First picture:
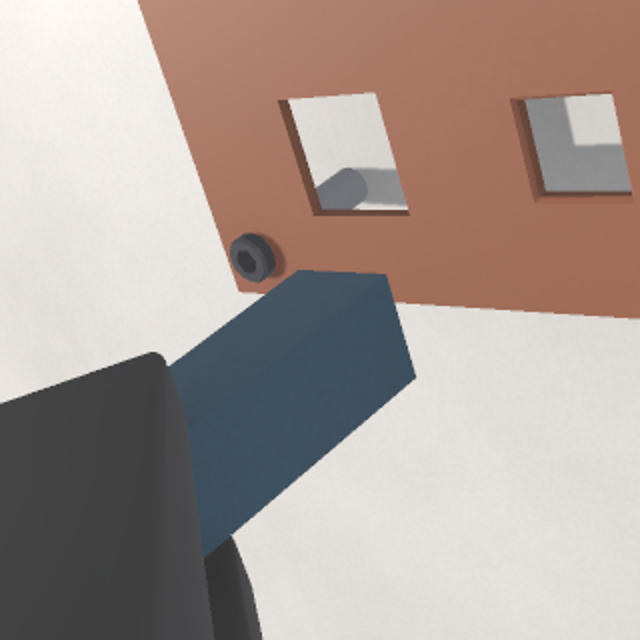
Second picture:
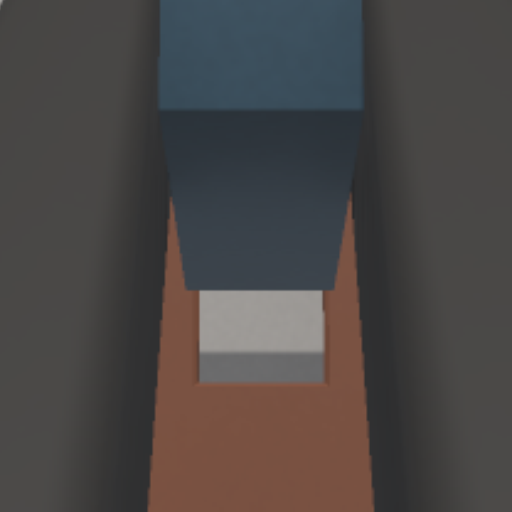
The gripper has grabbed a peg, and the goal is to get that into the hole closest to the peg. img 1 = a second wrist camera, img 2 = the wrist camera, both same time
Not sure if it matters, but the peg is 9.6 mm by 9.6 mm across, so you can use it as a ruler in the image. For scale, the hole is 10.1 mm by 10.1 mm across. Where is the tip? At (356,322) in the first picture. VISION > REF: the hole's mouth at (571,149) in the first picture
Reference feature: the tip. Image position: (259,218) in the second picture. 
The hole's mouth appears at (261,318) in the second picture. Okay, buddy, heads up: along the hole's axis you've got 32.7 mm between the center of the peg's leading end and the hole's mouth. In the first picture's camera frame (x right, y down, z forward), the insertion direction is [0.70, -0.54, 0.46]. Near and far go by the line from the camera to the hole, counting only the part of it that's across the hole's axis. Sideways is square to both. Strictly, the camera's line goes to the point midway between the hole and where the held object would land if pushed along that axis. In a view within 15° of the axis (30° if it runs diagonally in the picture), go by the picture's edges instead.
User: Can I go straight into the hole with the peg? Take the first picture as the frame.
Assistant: Yes. It's lined up and straight, so guide it straight in.
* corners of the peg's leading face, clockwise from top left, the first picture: (298,269), (386,273), (416,377), (329,367)
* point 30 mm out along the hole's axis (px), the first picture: (375,306)
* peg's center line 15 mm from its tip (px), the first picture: (238,417)
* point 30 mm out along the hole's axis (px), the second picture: (261,228)
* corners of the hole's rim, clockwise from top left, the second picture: (199,257), (323,257), (324,381), (198,381)
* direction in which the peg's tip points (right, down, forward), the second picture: [0.00, 0.35, 0.94]
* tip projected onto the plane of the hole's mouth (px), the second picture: (260,319)
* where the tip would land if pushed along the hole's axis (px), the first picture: (572,150)
